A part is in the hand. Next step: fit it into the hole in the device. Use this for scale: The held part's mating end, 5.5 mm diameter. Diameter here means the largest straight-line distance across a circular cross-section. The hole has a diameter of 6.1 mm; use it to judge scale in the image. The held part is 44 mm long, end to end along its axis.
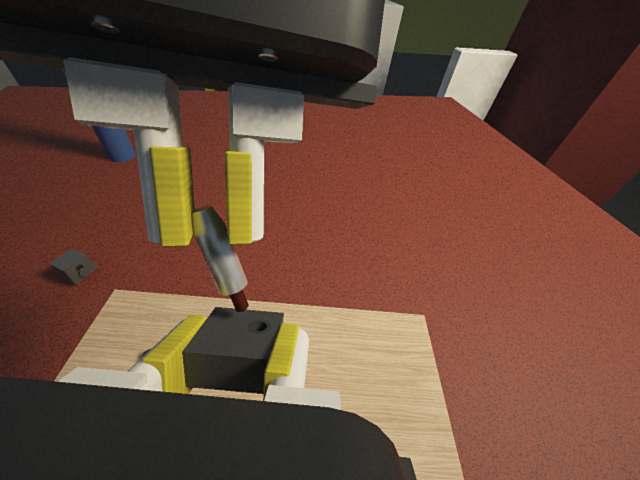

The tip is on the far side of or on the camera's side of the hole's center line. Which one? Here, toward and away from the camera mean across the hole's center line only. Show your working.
Tip at [242, 309], hole at [259, 326]
Gap along the axis ≈ 5.3 mm
Pushed straight in, it lands at [243, 320]
Its miss has a component of 7.8 px away from the camera
Scale that way ≈ 1.48 px/mm
Offset = 7.8 / 1.48 = 5.3 mm
Final answer: Far side

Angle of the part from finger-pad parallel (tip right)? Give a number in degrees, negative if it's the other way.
18

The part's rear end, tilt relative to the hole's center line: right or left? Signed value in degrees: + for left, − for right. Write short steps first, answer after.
Tip at [242, 309]
30 mm back along its center line: [215, 243]
If it were straight, that would be at [241, 239]
The difference has a component of 26.1 px left
At about 2.84 px/mm, that's 26.1 / 2.84 = 9.2 mm
Its rear end leans asin(9.2 / 30) = 18° that way, so its tip points right
Final answer: 18

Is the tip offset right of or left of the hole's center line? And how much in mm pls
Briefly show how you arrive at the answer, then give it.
Tip at [242, 309], hole at [259, 326]
Gap along the axis ≈ 5.3 mm
Pushed straight in, it lands at [243, 320]
Its miss has a component of 16.5 px left
Scale that way ≈ 2.53 px/mm
Offset = 16.5 / 2.53 = 6.5 mm
Final answer: 6.5 mm left

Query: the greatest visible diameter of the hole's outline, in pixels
15

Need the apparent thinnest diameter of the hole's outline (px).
9

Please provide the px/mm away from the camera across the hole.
1.5

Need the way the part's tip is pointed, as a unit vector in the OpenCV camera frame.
[0.22, 0.90, 0.38]
